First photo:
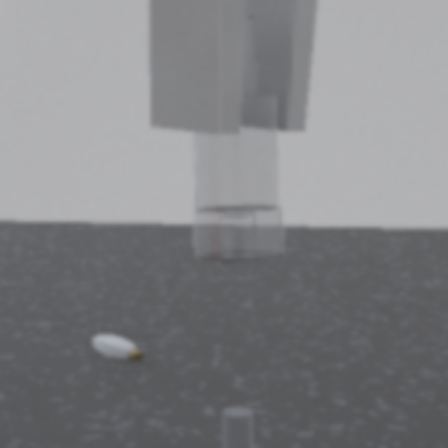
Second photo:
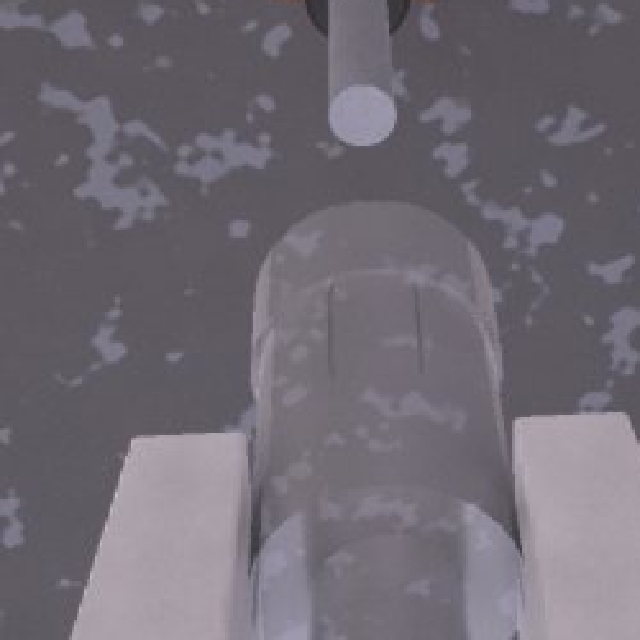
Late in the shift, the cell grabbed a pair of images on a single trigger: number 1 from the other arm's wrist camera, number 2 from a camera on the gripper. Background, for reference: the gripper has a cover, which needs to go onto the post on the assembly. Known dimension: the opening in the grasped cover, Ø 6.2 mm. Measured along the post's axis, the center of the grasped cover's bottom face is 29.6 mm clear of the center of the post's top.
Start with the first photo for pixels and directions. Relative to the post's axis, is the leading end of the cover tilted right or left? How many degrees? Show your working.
Leading end at x=239, y=255
20 mm back along its center line: x=234, y=142
If it were straight, that would be at x=240, y=142
The difference has a component of 5.8 px left
At about 5.69 px/mm, that's 5.8 / 5.69 = 1.0 mm
Its tail end leans asin(1.0 / 20) = 3° that way, so its leading end points right
Final answer: Right, 3 deg

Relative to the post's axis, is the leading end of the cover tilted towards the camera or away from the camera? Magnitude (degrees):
Towards, 2 deg
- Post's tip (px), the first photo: x=237, y=411
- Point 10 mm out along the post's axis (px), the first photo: x=238, y=360
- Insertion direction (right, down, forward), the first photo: [-0.02, 0.96, 0.29]
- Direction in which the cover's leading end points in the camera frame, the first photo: [0.03, 0.96, 0.26]
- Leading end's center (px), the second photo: x=372, y=298
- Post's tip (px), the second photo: x=362, y=116
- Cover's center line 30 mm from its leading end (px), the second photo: x=389, y=628
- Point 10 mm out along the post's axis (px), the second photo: x=364, y=169
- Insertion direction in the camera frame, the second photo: [-0.02, -0.39, 0.92]
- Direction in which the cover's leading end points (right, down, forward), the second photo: [-0.02, -0.45, 0.89]
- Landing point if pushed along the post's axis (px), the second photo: x=364, y=115
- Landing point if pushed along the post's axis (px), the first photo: x=237, y=412
